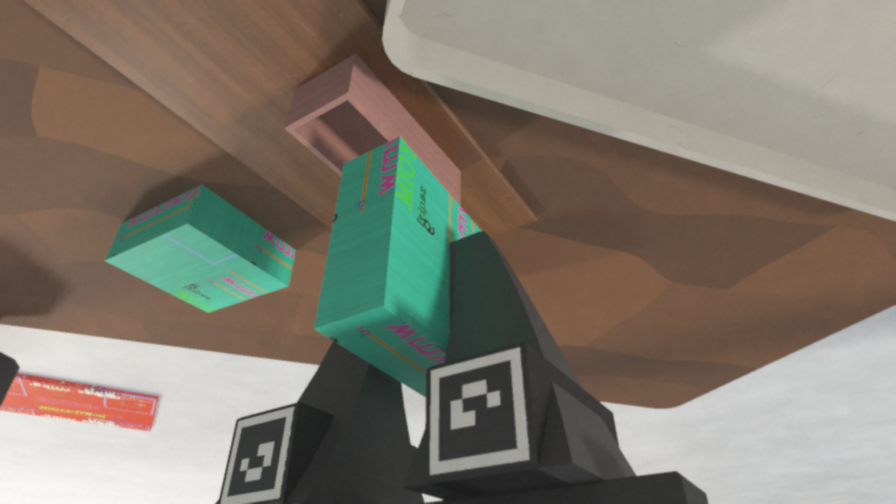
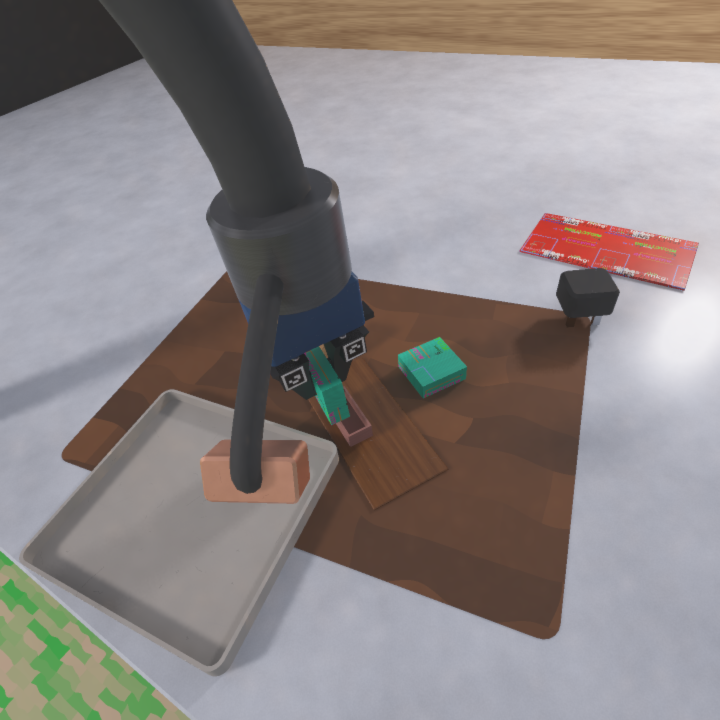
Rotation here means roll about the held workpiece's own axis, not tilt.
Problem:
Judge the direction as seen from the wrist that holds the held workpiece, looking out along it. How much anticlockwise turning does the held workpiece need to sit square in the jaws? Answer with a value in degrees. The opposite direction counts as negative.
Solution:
+2
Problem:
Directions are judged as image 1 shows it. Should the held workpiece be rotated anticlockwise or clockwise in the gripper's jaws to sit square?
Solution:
anticlockwise
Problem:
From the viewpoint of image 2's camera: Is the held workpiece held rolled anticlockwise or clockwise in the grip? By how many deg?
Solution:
clockwise, 2 deg
